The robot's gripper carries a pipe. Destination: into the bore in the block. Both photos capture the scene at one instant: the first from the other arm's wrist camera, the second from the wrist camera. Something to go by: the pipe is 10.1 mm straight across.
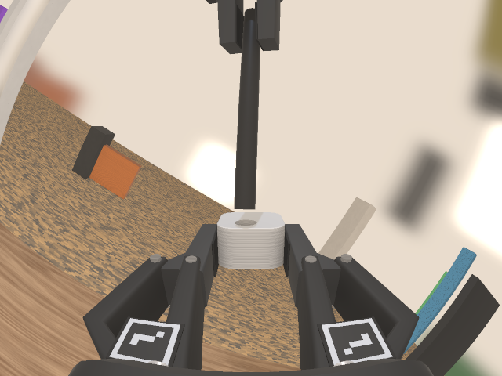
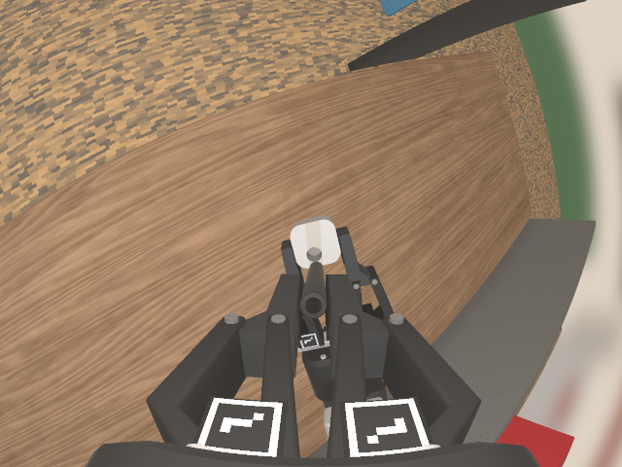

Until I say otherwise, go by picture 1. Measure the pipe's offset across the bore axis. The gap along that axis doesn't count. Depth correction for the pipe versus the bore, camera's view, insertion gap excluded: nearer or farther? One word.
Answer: farther
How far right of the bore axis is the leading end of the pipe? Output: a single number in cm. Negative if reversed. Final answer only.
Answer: -0.05
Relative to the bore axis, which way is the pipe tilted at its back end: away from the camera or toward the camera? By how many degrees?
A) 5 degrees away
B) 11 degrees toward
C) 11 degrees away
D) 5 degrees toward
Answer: C
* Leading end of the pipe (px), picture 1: (244, 209)
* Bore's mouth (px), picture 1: (245, 222)
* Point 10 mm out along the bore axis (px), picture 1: (245, 203)
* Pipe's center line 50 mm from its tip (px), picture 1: (248, 108)
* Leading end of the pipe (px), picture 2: (316, 268)
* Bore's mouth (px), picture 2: (314, 254)
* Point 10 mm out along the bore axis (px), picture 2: (314, 258)
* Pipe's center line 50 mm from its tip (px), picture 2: (315, 278)
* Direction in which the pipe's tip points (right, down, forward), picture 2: [0.03, -0.01, 1.00]
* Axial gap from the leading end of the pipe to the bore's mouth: 0.88 cm
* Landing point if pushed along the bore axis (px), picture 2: (316, 264)
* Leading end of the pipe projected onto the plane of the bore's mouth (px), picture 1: (244, 227)
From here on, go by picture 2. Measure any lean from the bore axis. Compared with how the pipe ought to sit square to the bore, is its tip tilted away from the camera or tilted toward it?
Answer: Away from the camera
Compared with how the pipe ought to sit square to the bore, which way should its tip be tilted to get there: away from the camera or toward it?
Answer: Toward it
